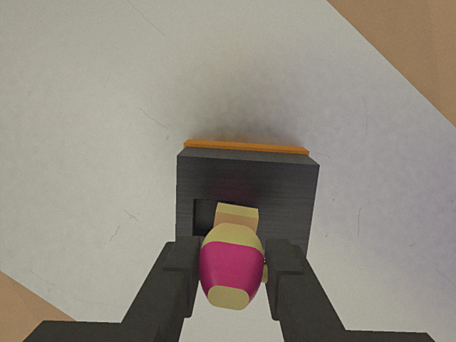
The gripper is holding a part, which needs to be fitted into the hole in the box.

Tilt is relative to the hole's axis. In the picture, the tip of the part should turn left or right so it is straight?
left
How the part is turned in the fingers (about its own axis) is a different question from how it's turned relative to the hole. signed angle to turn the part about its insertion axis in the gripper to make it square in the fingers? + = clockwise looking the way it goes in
-7°
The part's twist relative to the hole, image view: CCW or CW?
CW
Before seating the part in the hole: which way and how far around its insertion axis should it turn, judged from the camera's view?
counterclockwise 5°
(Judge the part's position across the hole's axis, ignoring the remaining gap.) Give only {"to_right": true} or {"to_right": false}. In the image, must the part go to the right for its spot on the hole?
{"to_right": false}
